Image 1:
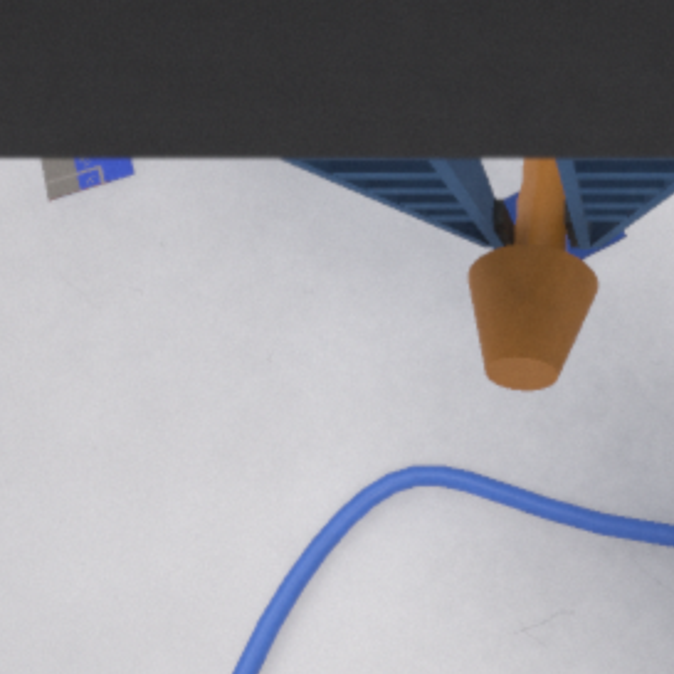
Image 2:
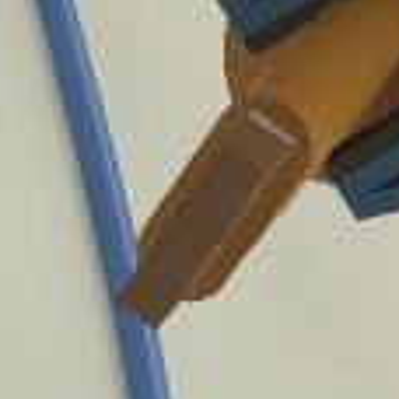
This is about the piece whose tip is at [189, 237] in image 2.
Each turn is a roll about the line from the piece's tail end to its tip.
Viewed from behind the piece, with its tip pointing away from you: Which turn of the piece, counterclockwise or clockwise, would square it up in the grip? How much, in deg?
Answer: counterclockwise, 24.3°

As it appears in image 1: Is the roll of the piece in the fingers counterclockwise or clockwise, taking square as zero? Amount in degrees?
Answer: clockwise, 24.3°
